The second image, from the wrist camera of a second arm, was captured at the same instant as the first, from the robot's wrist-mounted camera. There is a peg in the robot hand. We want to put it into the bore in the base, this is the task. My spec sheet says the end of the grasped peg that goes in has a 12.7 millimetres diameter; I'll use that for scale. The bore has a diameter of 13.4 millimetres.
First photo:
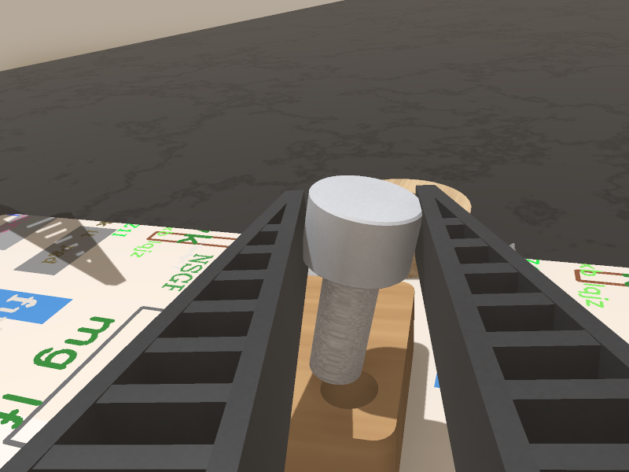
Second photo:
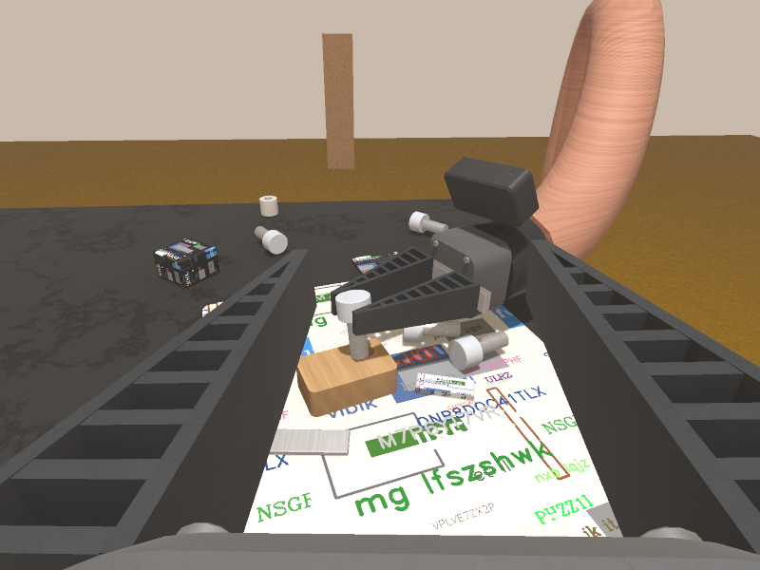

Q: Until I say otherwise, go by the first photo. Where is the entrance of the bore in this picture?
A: (349, 388)

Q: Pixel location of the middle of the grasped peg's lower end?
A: (335, 366)

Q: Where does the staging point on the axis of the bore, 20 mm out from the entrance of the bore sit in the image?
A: (345, 316)

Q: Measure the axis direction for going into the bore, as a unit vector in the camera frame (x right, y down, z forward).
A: [0.07, 0.89, 0.45]

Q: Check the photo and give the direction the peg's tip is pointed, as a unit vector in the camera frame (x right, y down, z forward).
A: [-0.13, 0.88, 0.46]

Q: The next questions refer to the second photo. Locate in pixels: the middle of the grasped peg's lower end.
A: (359, 354)

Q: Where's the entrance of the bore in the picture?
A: (364, 351)

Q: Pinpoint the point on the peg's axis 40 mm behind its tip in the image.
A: (353, 302)

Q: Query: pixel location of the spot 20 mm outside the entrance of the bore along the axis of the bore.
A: (364, 328)

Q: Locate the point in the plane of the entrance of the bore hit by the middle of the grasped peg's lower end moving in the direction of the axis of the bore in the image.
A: (359, 356)

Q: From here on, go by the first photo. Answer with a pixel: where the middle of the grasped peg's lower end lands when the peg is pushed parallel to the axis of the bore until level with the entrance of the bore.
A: (335, 370)

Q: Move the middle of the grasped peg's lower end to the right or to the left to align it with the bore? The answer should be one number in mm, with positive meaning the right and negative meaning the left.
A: 3

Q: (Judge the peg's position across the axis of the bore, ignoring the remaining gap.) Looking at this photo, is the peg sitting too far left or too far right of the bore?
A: It's sitting too far left.

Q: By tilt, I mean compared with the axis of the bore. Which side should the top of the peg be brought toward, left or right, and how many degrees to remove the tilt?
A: Left, 11°

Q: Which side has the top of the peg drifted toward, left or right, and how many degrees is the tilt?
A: Right, 11°

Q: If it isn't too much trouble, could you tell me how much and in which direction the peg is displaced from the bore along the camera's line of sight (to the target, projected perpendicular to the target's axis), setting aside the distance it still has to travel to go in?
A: 6 mm away from the camera

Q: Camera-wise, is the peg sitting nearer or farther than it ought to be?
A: farther

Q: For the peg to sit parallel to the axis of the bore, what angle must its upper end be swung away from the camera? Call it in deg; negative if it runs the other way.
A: 1

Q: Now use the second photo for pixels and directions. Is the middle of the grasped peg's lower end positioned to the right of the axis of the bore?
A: no

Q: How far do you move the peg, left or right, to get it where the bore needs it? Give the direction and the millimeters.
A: 3 mm right
